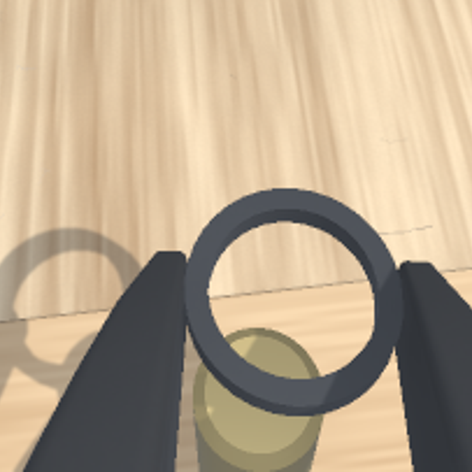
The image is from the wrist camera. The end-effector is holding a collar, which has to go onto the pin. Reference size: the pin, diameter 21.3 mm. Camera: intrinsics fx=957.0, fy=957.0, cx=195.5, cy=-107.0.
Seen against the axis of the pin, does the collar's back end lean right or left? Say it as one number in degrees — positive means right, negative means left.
2
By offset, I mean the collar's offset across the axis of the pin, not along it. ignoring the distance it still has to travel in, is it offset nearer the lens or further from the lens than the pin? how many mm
further from the lens, 9.0 mm
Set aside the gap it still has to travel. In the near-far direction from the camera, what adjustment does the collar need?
Move it nearer the camera.
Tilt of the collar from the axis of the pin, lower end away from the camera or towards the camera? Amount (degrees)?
2 degrees towards
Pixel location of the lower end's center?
(291, 301)
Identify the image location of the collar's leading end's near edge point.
(280, 415)
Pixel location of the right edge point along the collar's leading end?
(398, 318)
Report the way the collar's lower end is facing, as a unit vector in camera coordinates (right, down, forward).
[-0.01, 0.71, 0.70]
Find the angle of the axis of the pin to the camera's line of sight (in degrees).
16
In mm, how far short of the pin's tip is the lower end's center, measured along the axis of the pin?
15.8 mm
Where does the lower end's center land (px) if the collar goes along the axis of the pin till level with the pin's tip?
(286, 337)
